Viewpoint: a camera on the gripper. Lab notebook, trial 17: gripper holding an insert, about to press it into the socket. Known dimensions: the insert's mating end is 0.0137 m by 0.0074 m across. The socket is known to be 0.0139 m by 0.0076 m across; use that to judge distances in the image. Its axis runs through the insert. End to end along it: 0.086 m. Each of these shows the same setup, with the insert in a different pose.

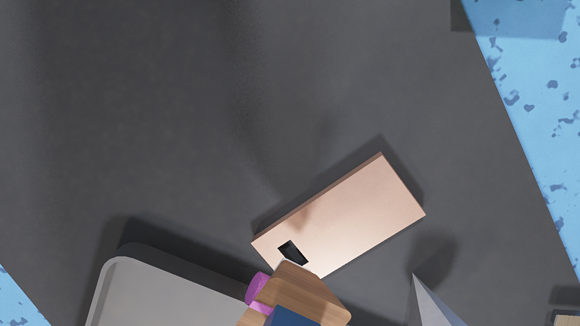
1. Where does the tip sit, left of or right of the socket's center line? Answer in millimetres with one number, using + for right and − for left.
+0.8
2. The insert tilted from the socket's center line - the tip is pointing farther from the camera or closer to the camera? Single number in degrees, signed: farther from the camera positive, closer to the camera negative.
-5.3
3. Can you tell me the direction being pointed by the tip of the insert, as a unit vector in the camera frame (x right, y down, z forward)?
[0.00, -0.41, 0.91]
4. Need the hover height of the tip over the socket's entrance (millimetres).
14.5 mm

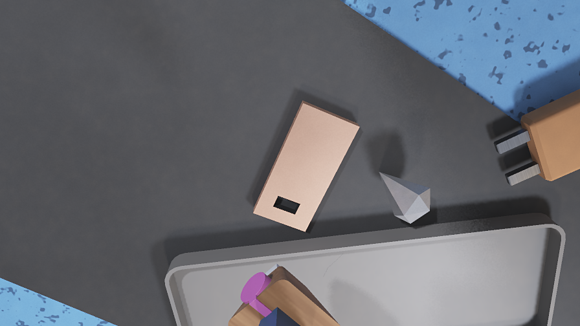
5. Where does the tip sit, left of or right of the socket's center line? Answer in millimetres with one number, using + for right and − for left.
-3.6
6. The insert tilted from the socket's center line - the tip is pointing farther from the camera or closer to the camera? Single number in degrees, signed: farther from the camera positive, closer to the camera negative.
+1.8
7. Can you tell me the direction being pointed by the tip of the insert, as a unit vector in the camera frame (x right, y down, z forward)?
[-0.08, -0.36, 0.93]
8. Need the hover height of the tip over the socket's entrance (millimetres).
67.2 mm

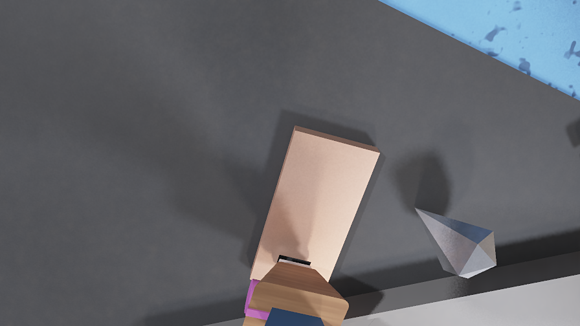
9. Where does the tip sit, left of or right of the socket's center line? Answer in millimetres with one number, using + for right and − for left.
0.0
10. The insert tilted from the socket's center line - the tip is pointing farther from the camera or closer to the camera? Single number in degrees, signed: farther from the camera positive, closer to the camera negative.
0.0
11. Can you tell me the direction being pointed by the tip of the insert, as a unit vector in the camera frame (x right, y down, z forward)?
[0.00, -0.41, 0.91]
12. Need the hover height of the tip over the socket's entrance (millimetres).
2.3 mm
